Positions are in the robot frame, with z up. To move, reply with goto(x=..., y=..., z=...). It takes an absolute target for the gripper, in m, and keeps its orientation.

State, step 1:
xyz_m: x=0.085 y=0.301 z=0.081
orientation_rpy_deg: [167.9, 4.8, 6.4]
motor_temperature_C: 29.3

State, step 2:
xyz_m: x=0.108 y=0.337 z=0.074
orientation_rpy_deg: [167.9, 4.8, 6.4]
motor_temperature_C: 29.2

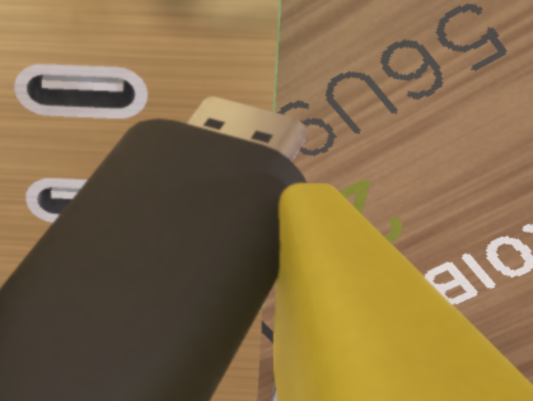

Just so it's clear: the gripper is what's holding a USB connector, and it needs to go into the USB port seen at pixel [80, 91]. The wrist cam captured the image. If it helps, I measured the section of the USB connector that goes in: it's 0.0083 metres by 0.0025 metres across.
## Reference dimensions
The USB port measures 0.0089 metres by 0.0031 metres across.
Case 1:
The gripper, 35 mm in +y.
goto(x=0.108, y=0.372, z=0.074)

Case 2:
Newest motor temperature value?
29.2 C

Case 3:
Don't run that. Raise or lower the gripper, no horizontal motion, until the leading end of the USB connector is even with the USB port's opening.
goto(x=0.108, y=0.337, z=0.067)
